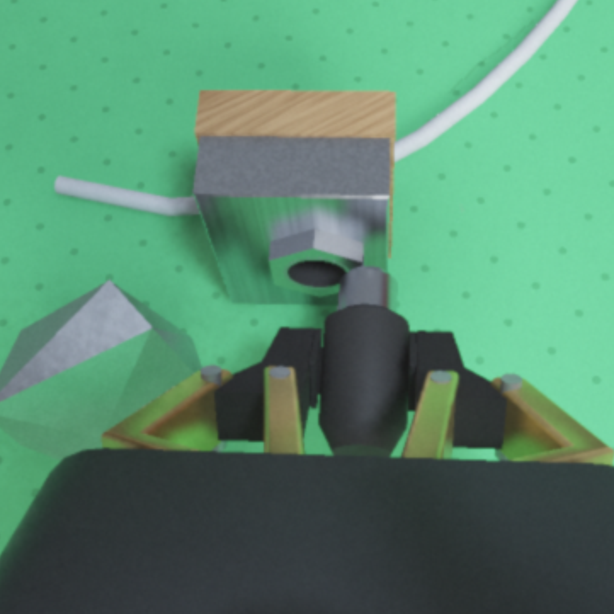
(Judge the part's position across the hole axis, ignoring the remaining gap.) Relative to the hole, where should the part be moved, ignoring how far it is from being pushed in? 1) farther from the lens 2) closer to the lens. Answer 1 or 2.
1
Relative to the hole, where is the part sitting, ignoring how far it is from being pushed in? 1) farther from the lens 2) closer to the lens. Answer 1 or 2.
2
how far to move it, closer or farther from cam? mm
farther, 3.0 mm
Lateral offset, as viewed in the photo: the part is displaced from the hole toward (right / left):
Right
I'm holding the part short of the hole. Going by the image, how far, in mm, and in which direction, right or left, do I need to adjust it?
13.4 mm, left
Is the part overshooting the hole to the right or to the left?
right
